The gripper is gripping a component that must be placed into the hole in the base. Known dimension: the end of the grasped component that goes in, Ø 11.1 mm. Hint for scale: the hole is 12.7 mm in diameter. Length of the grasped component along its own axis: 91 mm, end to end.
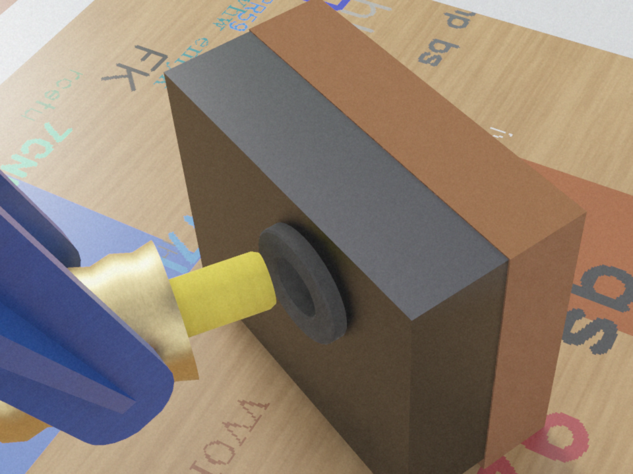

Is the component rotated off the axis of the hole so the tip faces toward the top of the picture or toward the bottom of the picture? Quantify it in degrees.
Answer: 11° down
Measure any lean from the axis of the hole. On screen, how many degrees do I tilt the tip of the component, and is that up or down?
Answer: 11°, up
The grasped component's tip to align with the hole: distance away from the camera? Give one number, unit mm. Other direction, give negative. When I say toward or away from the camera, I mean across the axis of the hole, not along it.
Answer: 1.5
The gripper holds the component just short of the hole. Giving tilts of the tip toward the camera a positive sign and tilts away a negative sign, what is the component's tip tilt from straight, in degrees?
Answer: +9°
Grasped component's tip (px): (266, 278)
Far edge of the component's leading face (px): (263, 281)
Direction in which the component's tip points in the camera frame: [0.93, -0.31, 0.20]
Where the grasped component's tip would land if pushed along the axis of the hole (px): (284, 267)
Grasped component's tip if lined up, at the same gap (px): (275, 299)
